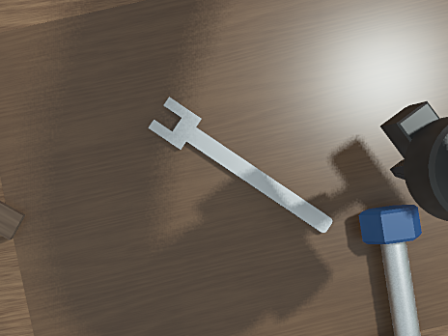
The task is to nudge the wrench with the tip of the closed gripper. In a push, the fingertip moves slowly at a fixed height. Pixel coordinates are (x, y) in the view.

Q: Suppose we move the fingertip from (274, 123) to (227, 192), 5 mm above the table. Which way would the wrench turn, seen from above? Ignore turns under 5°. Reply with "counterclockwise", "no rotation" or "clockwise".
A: clockwise
